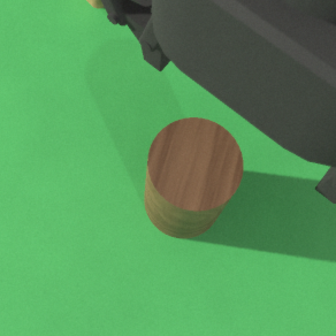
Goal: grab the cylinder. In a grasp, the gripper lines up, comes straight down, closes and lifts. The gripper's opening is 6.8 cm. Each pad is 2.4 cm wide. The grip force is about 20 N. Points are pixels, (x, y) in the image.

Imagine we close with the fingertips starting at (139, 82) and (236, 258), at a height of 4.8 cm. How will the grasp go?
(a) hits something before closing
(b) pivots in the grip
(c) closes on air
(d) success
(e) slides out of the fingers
d
